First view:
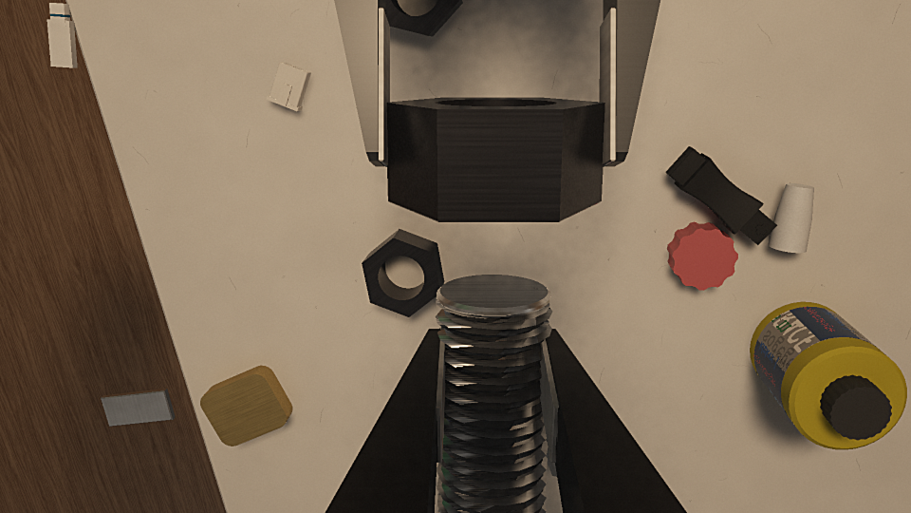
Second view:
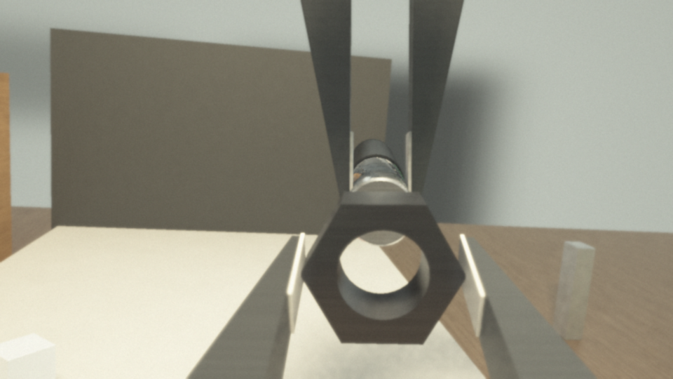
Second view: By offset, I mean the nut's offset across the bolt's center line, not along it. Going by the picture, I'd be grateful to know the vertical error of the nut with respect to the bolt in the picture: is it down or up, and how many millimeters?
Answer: Down, 9.3 mm
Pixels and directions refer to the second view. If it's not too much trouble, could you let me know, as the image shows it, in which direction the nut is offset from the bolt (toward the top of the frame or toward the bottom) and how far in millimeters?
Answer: Toward the bottom of the frame, 9.3 mm
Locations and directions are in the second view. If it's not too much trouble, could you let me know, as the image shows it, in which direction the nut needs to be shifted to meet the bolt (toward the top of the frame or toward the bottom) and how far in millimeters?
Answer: Toward the top of the frame, 9.3 mm
